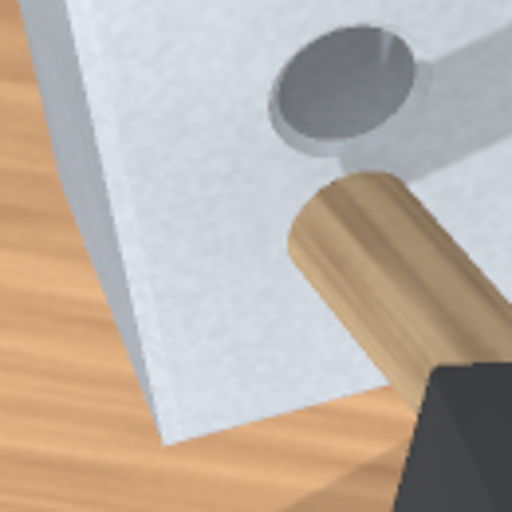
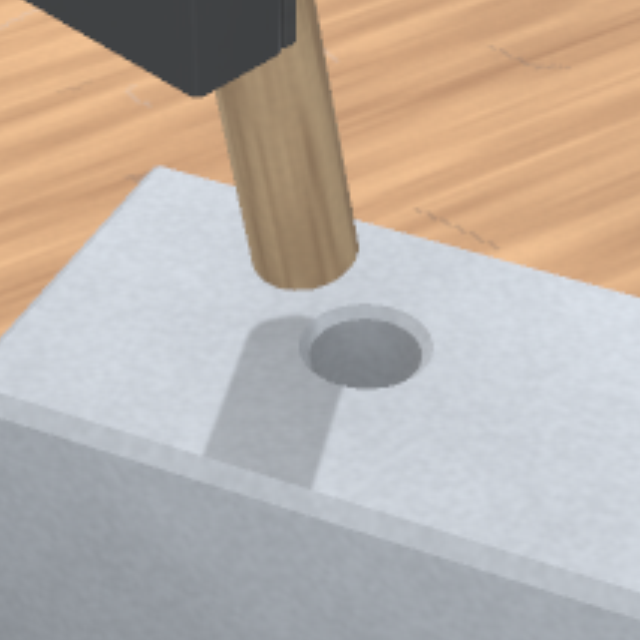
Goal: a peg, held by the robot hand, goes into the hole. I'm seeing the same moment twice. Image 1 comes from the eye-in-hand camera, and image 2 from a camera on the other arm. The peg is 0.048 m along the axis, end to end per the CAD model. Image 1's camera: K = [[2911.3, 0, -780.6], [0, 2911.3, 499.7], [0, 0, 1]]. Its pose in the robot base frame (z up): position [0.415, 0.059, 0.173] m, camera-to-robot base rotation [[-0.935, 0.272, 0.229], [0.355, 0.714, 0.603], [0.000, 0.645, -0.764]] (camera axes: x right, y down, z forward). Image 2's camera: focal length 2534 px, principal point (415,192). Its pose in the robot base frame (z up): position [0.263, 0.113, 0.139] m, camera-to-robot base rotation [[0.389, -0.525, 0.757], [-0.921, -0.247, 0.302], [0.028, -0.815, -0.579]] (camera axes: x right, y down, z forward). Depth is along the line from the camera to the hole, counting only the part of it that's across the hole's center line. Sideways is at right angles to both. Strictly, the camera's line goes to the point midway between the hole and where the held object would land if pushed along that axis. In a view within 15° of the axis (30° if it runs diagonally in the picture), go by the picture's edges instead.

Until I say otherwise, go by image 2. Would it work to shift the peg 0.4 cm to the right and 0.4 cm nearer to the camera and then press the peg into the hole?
No. Tilt the peg's back end 8° to the right and 7° further from the camera, pivoting on its tip. Then make that move, and slide it straight in.
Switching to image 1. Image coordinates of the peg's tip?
(340,214)
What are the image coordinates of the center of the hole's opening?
(350,91)
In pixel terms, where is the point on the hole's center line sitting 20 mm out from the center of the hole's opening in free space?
(464,297)
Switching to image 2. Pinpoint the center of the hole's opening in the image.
(366,345)
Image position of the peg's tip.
(307,262)
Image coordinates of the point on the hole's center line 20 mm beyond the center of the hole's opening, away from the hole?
(371,98)
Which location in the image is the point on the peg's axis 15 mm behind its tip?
(274,96)
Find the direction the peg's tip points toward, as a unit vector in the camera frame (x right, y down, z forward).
[0.11, 0.73, 0.68]
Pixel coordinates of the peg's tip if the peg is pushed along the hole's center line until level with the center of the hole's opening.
(306,305)
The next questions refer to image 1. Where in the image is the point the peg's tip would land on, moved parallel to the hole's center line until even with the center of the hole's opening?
(321,178)
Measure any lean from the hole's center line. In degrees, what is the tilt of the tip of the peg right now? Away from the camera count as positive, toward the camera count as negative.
-7°
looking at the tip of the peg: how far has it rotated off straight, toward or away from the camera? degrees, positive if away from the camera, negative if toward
-7°
